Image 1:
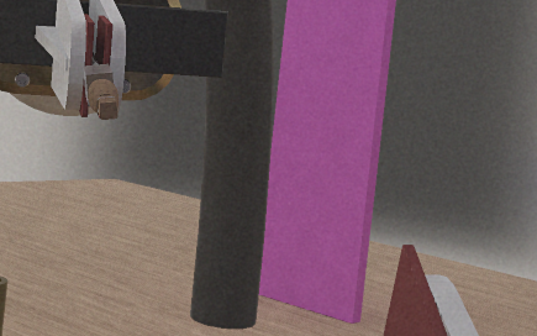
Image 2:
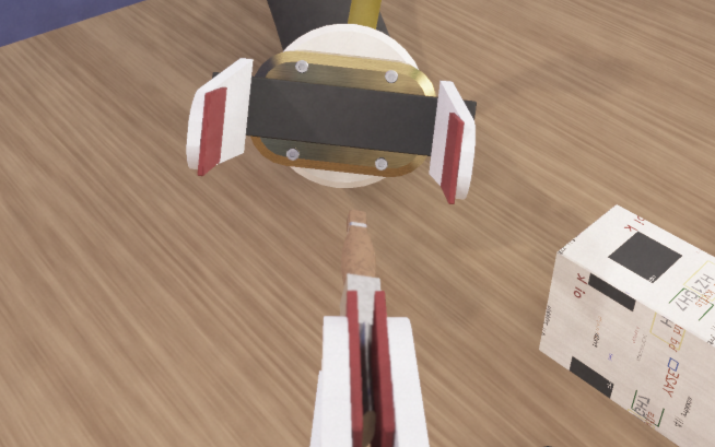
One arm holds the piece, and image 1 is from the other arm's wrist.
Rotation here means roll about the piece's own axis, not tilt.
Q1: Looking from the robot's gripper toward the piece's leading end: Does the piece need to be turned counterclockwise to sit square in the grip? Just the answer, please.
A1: Yes
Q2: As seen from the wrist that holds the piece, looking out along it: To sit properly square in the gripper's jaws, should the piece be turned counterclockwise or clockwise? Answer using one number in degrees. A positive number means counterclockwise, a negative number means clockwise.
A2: 9
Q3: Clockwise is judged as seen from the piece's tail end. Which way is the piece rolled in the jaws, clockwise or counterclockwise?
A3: Clockwise
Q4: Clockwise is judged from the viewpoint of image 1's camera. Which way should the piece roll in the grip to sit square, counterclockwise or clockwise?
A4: Clockwise
